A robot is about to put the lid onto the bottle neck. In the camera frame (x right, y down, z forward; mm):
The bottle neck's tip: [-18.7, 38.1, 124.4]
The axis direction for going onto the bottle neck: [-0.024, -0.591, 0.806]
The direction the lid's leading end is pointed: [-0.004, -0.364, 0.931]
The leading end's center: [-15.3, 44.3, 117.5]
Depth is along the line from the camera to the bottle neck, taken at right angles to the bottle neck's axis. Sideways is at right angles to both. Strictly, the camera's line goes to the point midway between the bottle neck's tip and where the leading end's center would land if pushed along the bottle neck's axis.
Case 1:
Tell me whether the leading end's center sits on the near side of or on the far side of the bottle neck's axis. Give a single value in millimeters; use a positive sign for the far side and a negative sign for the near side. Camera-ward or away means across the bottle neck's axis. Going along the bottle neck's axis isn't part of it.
+0.4

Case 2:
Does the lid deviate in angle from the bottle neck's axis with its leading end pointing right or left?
right

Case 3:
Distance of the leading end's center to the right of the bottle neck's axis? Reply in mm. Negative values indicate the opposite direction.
+3.3

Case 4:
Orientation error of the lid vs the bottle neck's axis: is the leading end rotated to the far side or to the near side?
far side
